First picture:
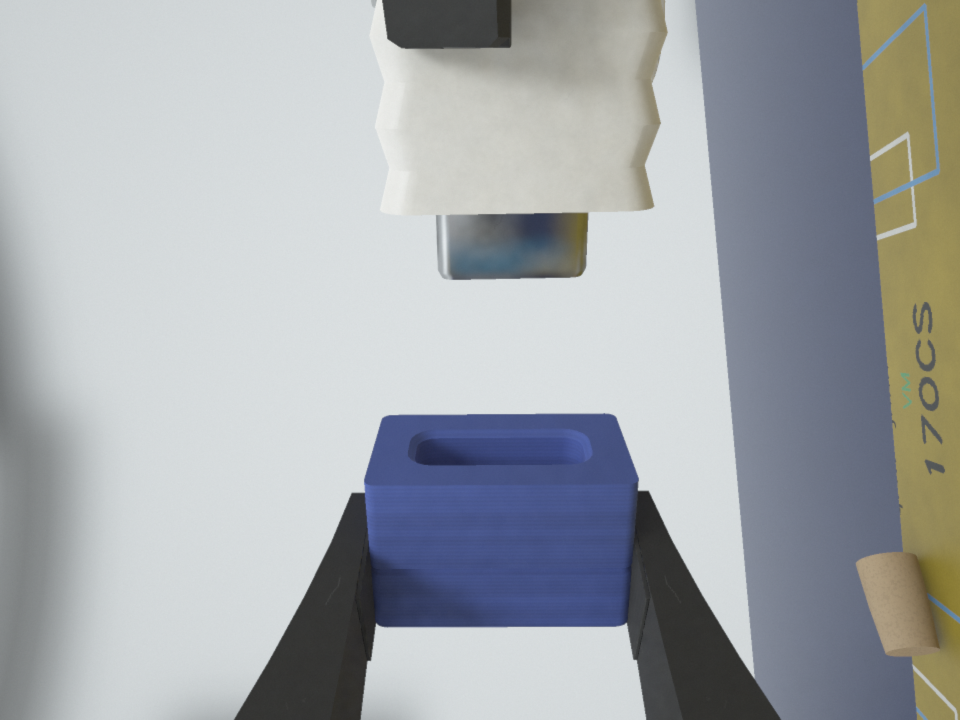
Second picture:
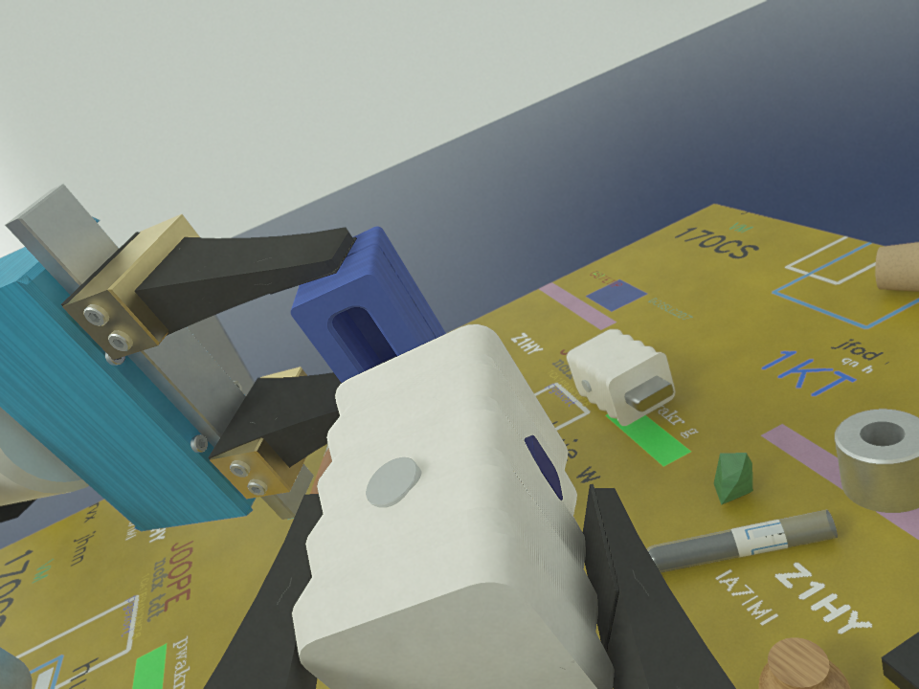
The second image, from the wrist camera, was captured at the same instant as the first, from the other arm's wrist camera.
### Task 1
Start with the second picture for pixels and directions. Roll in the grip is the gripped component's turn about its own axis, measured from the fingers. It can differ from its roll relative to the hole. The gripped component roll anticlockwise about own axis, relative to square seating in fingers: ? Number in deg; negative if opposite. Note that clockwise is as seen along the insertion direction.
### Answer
28

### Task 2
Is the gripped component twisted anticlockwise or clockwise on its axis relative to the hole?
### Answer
Anticlockwise

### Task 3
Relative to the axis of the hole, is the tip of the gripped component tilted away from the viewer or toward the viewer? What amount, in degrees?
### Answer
0 degrees

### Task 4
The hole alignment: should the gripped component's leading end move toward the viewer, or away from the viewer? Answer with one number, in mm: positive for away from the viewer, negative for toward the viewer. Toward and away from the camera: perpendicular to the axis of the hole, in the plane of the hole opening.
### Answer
8

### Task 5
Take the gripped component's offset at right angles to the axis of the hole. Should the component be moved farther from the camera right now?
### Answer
Yes

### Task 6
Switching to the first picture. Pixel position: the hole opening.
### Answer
(499, 446)

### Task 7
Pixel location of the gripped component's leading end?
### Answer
(511, 272)

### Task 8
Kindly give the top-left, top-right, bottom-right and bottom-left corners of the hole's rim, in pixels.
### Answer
(418, 432), (580, 431), (588, 460), (412, 462)

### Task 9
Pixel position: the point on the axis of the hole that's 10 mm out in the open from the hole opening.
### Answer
(499, 381)

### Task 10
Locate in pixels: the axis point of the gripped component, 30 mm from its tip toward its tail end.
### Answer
(512, 63)

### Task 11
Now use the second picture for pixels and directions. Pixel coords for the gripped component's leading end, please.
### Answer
(454, 385)

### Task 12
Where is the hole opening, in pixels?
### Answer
(372, 354)

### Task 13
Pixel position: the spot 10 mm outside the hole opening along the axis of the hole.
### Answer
(368, 381)

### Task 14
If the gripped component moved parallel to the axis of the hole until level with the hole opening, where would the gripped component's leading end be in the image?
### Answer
(453, 328)

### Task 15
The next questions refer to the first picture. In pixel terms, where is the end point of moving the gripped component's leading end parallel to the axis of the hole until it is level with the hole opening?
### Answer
(510, 390)

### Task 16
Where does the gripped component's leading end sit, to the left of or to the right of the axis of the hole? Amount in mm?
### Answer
Right, 2 mm

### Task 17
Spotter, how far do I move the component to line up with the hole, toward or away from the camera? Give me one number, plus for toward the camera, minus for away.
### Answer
+19 mm

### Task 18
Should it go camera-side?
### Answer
Yes.
